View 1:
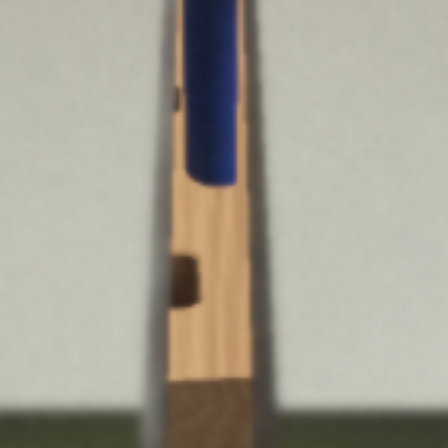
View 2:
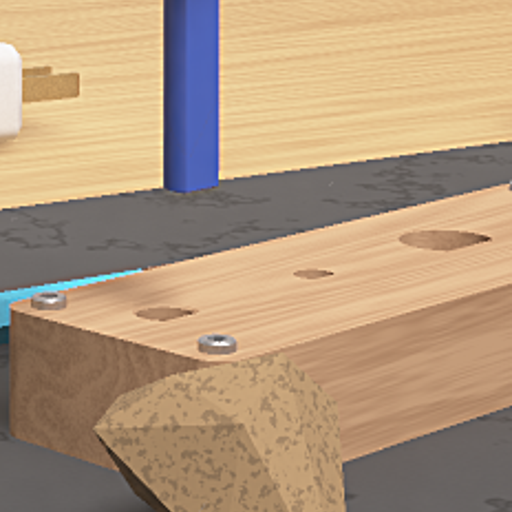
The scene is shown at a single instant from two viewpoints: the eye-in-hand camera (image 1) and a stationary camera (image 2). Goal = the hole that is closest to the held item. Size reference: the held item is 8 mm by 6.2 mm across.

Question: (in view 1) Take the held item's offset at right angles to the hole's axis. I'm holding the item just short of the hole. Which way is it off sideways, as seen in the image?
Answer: Right.
